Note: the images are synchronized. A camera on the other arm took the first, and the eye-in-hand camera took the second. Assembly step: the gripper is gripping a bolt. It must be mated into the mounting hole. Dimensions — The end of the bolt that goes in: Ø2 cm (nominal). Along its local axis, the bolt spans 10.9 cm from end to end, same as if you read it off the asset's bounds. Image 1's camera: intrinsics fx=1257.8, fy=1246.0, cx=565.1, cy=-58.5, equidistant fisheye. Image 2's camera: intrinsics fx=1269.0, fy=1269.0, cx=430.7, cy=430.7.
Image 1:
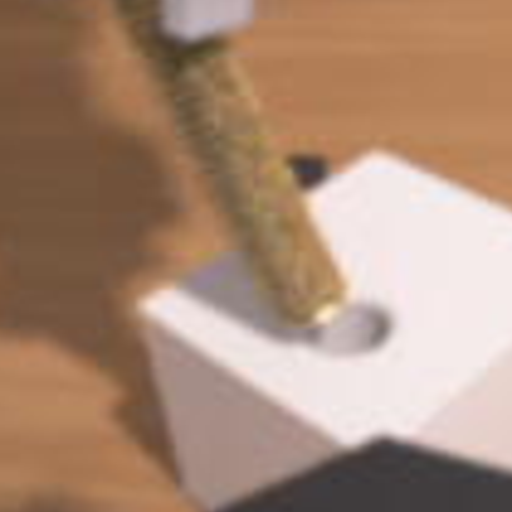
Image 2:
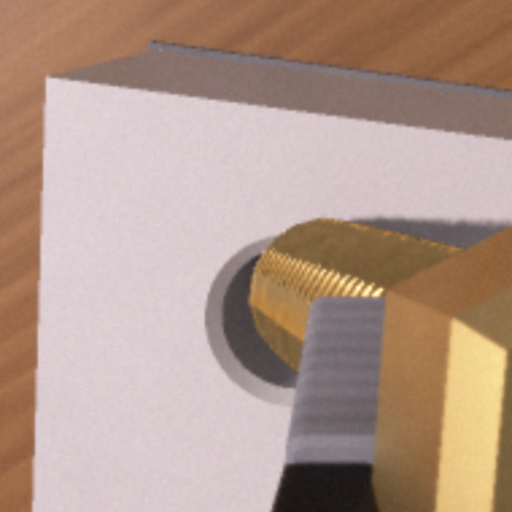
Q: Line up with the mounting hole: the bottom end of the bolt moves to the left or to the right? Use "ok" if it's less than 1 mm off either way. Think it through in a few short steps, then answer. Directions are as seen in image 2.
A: Tip at (324, 293), mounting hole at (293, 322)
Gap along the axis ≈ 8.4 mm
Pushed straight in, it lands at (329, 279)
Its miss has a component of 37.1 px to the right
Scale that way ≈ 7.36 px/mm
Offset = 37.1 / 7.36 = 5.0 mm
So: Left
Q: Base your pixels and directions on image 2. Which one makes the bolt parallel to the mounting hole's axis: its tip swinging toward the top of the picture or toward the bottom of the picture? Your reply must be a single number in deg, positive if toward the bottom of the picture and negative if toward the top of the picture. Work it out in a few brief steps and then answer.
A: Tip at (324, 293)
50 mm back along its center line: (429, 349)
If it were straight, that would be at (281, 421)
The difference has a component of 63.8 px toward the top of the picture
At about 10.4 px/mm, that's 63.8 / 10.4 = 6.1 mm
Its back end leans asin(6.1 / 50) = 7° that way, so its tip points toward the bottom of the picture
So: -7
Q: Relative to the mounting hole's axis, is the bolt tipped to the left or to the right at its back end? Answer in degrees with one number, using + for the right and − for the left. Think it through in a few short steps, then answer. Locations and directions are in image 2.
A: Tip at (324, 293)
50 mm back along its center line: (429, 349)
If it were straight, that would be at (281, 421)
The difference has a component of 147.7 px to the right
At about 10.89 px/mm, that's 147.7 / 10.89 = 13.6 mm
Its back end leans asin(13.6 / 50) = 16° that way, so its tip points to the left
So: 16
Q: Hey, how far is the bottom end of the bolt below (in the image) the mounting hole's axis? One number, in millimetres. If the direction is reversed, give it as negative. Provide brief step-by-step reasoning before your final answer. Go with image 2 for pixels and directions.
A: Tip at (324, 293), mounting hole at (293, 322)
Gap along the axis ≈ 8.4 mm
Pushed straight in, it lands at (329, 279)
Its miss has a component of 43.2 px toward the top of the picture
Scale that way ≈ 7.19 px/mm
Offset = 43.2 / 7.19 = 6.0 mm
So: -6.0
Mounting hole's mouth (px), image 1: (346, 322)
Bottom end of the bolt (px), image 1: (309, 302)
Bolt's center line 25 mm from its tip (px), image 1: (264, 217)
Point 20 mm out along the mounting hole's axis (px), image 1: (338, 256)
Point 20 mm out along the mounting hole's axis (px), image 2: (277, 364)
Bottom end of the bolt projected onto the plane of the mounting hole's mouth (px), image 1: (313, 329)
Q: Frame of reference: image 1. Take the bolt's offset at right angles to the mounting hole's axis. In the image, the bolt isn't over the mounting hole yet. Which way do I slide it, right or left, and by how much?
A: Right, 7.8 mm
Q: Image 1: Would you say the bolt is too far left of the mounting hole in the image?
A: Yes
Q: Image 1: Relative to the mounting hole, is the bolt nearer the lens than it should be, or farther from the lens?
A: Nearer
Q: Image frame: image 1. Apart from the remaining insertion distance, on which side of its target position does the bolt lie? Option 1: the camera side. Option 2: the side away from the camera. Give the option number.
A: 1
